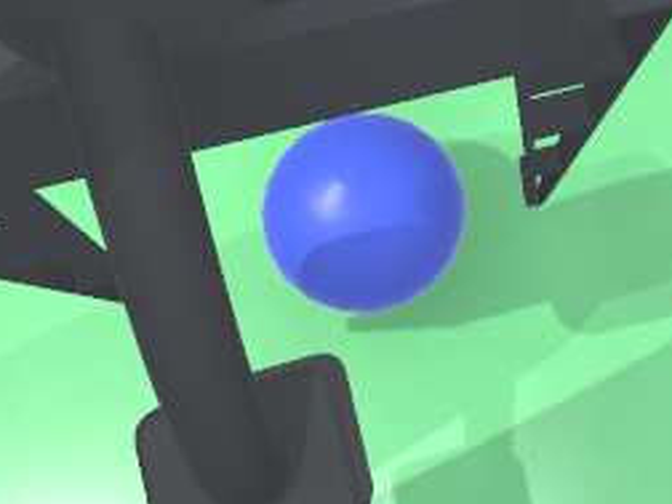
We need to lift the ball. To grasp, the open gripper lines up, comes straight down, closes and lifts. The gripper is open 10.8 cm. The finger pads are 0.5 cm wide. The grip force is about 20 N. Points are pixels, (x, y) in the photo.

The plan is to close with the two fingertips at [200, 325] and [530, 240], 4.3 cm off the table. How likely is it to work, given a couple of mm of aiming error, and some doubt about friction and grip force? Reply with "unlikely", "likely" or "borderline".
unlikely
